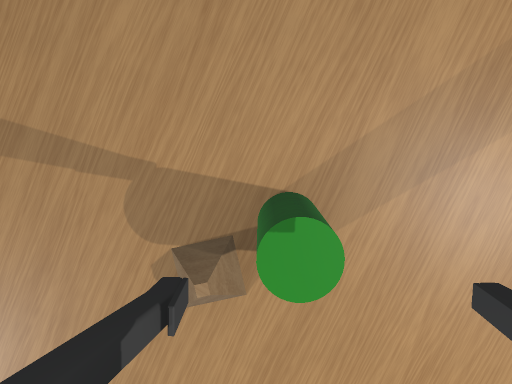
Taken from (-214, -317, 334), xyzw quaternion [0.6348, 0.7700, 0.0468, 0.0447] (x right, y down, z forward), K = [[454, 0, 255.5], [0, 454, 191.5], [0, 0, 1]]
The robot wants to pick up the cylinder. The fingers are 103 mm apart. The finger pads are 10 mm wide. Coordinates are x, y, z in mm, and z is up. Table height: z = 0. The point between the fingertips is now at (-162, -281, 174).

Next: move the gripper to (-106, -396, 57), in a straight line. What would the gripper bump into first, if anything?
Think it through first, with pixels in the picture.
Path of the gripper's tip: (329, 292) to (104, 277)
Height above the table: 174 mm to 57 mm
After 109 mm, a finger hits the cylinder at (259, 275).
Answer: The cylinder
